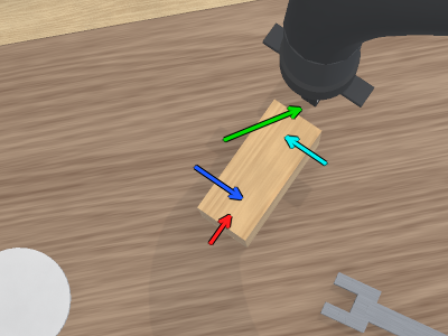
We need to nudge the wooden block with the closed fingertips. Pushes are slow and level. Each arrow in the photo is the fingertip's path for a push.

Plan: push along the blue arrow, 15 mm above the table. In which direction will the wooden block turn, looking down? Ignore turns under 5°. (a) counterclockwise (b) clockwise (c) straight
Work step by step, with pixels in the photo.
The push goes from [196, 167] to [240, 197].
In the photo, it goes mostly right.
The center of mass is at [260, 175].
The push's line passes below the center of mass.
Pushing right, below the center of mass, turns it counterclockwise.
Answer: a
